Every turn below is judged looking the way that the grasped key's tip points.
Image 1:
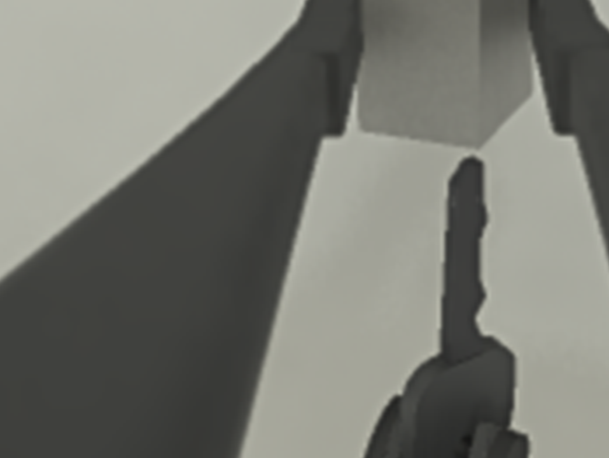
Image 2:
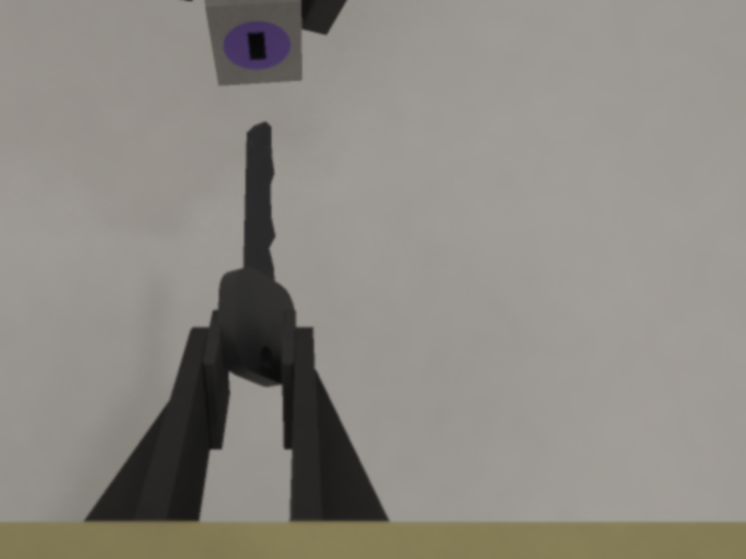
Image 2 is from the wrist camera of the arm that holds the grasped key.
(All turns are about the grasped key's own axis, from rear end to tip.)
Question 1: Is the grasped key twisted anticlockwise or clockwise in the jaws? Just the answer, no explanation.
anticlockwise
